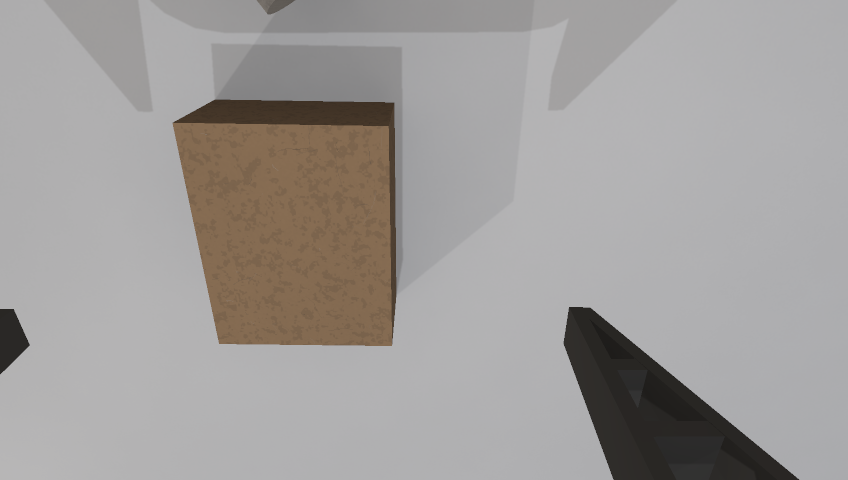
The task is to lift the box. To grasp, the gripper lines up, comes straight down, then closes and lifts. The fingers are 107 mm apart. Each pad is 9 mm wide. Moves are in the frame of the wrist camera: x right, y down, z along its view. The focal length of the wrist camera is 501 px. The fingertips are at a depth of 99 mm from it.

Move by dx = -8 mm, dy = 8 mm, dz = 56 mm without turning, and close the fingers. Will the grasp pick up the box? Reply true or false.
true
